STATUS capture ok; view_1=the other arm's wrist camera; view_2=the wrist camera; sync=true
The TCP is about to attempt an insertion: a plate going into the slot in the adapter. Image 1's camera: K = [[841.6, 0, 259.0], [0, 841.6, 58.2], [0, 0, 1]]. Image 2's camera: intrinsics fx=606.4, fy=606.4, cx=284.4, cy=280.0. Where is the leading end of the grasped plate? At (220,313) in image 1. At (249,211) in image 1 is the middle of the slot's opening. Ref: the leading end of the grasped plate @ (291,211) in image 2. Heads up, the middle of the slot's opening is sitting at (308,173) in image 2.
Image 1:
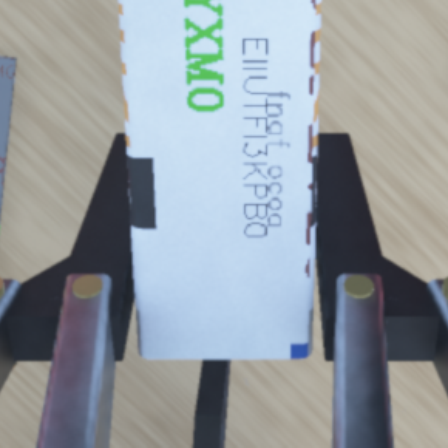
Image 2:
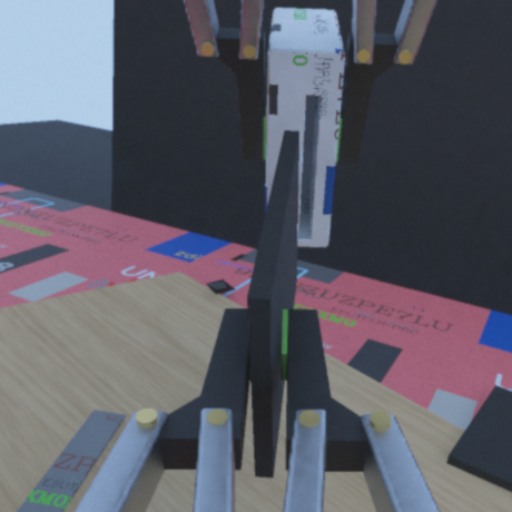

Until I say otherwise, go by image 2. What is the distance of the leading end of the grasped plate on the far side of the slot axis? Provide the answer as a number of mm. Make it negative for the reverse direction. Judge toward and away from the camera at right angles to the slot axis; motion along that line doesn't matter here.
2.0
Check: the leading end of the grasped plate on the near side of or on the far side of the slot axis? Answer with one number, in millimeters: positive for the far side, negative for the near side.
2.0
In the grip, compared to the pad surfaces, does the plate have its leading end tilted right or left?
right
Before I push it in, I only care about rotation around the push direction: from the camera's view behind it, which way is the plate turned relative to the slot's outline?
Counterclockwise
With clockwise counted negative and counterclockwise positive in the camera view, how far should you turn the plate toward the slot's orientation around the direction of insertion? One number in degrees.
-2°
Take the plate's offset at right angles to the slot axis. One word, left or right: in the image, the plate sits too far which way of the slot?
left
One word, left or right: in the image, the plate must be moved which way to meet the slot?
right
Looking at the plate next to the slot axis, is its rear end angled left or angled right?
left
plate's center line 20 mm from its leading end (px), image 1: (215,386)
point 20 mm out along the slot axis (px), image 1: (250,292)
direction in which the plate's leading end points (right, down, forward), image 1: [0.07, -0.94, -0.32]
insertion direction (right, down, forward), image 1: [0.00, -0.95, -0.32]
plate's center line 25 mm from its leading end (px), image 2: (285,248)
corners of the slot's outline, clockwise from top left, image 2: (306,95), (320,95), (311,240), (298,239)
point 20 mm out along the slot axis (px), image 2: (309,197)
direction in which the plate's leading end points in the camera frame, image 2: [0.09, -0.59, 0.80]
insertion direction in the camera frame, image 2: [0.02, -0.60, 0.80]
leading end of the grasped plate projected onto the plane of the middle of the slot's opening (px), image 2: (291,178)
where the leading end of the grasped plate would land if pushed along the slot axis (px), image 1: (218,205)
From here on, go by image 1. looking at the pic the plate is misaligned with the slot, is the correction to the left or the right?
to the right
